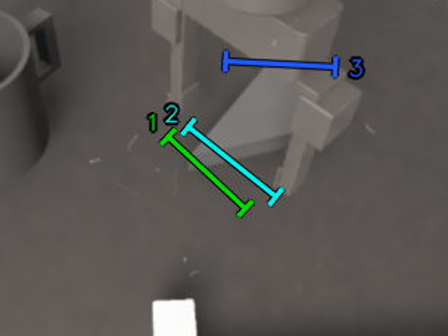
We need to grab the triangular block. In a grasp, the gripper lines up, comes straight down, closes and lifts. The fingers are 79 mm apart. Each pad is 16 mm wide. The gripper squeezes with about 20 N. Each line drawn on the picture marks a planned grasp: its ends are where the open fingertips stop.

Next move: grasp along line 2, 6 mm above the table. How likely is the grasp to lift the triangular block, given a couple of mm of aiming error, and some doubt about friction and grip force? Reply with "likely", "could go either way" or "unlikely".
likely
